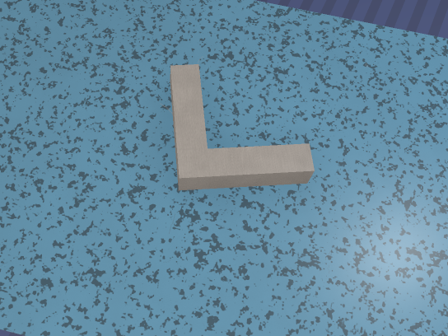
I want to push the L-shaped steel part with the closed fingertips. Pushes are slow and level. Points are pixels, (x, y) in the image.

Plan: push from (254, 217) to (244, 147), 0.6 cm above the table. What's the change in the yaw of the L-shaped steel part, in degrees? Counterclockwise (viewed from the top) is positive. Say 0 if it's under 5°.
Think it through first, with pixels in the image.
In the image, it goes mostly up.
The center of mass is at (218, 143). Projected to the push's height, it's at (217, 147).
The push's line passes right of the center of mass.
Pushing up, right of the center of mass, turns it counterclockwise.
Answer: 26
